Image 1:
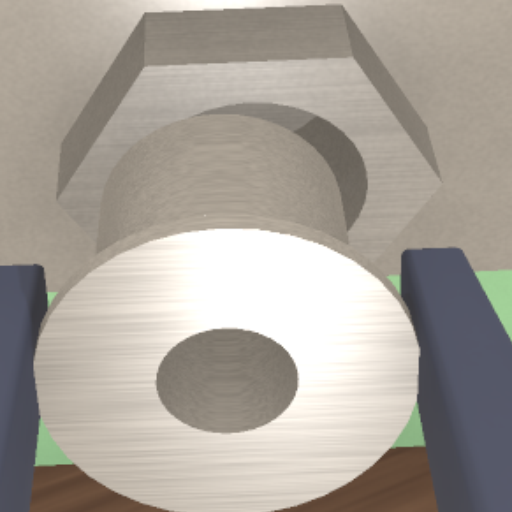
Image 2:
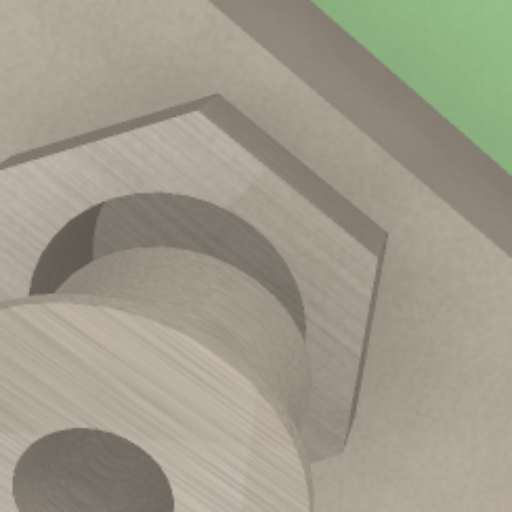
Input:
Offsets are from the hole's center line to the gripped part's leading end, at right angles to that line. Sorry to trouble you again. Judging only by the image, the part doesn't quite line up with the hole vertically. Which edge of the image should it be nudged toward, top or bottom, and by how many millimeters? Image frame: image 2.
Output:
Top, 3.9 mm
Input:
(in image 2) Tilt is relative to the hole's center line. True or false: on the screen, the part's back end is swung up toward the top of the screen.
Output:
False
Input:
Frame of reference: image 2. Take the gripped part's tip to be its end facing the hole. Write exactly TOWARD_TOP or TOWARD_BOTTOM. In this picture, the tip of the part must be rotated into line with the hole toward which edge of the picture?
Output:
TOWARD_BOTTOM
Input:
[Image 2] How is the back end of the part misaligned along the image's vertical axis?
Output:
Tilted down
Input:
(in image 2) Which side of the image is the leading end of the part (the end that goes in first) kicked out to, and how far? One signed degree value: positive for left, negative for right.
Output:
-4°
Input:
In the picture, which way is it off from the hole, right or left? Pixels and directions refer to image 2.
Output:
right
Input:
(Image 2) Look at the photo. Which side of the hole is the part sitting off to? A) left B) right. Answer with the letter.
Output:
B
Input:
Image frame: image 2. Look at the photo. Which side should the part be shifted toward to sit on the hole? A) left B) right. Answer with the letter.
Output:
A
